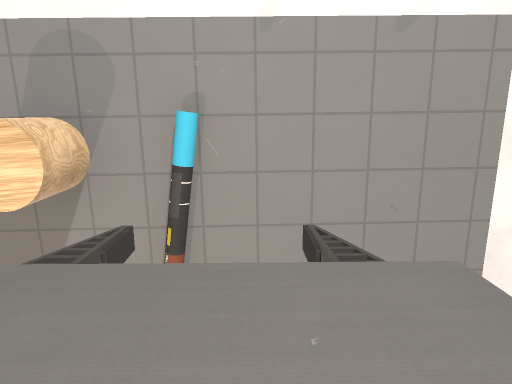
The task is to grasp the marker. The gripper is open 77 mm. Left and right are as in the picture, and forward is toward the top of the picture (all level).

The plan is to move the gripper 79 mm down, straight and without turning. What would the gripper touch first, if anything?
Nothing
